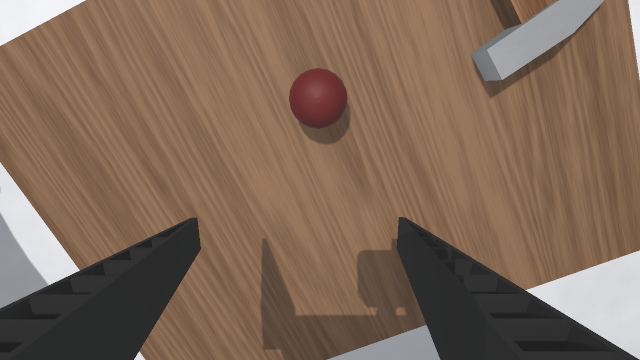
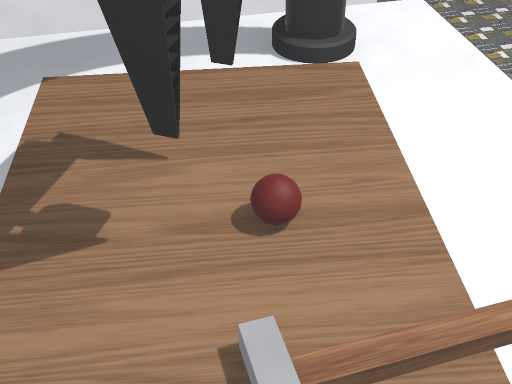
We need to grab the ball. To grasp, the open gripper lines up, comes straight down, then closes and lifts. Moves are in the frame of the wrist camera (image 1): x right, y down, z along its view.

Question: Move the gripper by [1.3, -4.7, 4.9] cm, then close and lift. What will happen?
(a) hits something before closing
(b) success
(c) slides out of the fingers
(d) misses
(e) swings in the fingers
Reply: d
